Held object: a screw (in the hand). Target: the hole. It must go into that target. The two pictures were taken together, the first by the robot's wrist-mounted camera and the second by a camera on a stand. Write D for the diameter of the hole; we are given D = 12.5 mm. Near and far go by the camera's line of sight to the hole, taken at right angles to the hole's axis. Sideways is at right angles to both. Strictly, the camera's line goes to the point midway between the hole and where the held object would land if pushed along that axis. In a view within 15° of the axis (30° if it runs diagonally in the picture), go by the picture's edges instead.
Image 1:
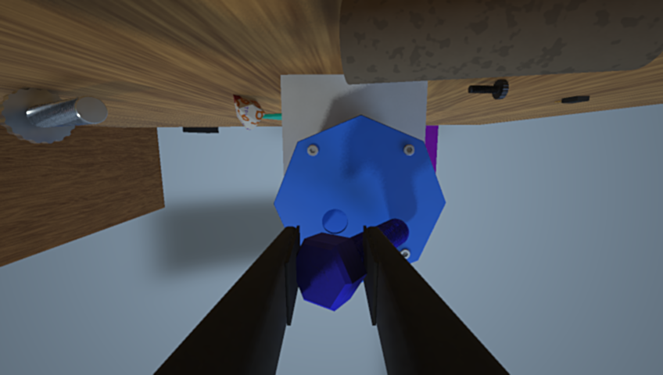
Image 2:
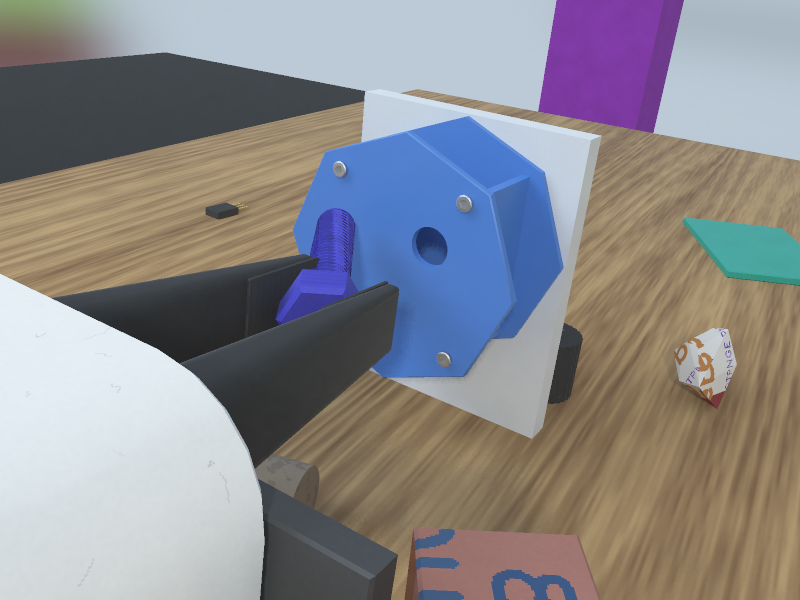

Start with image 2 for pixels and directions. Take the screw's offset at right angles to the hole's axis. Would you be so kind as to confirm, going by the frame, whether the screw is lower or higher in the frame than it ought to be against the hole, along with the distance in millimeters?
Higher, 17.0 mm
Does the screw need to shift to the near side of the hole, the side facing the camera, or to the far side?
near
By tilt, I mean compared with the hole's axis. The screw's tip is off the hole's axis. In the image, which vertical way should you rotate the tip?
Down
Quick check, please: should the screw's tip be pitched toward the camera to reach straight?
Yes
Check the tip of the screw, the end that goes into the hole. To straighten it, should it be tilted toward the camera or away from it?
Toward the camera
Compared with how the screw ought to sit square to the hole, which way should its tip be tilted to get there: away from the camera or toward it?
Toward it
